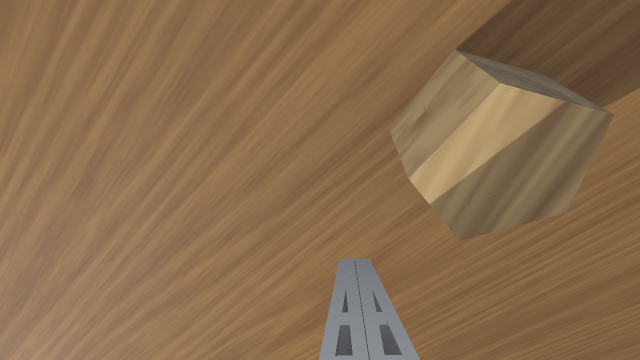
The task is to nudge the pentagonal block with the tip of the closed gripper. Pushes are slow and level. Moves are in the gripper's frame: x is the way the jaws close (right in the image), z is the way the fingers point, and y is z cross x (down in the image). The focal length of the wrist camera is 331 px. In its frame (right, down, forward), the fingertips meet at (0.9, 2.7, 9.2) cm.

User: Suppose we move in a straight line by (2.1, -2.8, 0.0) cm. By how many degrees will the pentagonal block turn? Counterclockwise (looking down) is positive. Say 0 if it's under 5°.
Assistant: 0

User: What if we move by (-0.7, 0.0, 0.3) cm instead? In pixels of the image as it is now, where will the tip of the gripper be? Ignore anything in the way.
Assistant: (327, 267)

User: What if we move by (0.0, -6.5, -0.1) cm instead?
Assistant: (376, 24)
